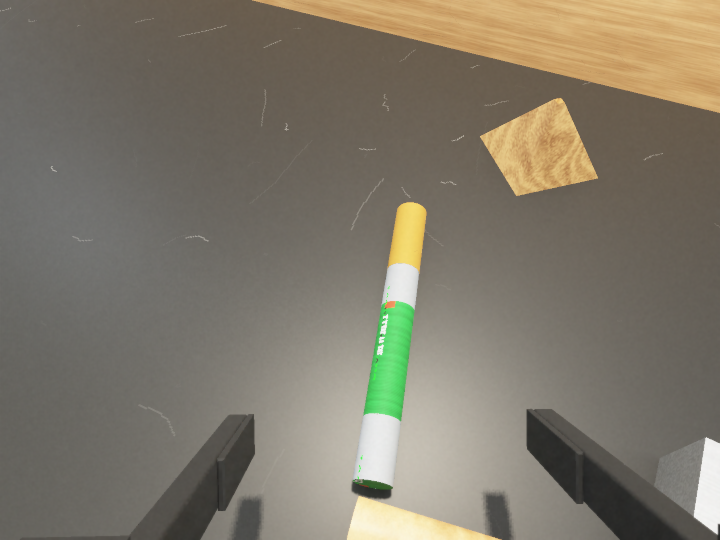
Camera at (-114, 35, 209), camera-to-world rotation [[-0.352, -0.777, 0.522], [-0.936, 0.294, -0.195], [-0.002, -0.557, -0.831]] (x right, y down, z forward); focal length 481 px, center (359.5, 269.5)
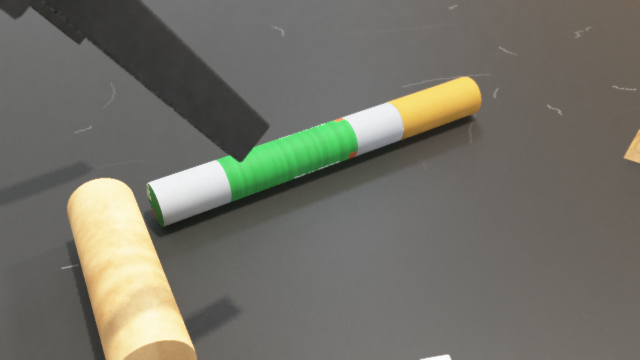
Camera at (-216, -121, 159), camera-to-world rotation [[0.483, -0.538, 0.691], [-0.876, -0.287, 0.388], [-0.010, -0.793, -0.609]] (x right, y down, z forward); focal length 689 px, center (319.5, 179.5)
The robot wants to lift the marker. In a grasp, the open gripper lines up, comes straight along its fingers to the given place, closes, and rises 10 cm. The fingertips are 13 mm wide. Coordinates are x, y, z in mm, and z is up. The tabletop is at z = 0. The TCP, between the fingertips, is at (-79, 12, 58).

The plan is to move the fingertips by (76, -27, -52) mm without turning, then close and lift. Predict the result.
It's held firmly, and lifts cleanly.

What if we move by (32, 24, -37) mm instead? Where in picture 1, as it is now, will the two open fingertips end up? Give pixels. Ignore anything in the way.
(192, 405) and (404, 401)

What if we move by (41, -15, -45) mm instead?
(283, 359) and (475, 356)

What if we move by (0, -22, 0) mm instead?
(322, 409) and (585, 404)
